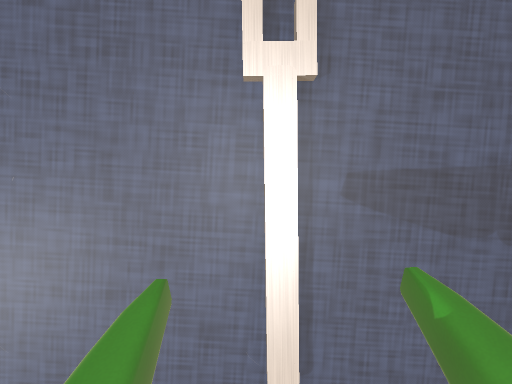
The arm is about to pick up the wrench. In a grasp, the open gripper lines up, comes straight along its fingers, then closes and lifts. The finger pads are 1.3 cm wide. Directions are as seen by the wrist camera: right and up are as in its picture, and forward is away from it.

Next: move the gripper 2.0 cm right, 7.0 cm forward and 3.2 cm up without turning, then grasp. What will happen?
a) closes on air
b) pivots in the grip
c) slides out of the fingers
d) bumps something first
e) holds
a

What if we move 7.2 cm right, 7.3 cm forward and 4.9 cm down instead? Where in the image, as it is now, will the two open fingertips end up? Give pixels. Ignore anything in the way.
(326, 335) and (468, 328)

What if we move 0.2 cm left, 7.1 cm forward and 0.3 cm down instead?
(198, 257) and (341, 251)

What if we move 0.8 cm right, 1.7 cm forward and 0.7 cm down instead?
(200, 292) and (401, 283)
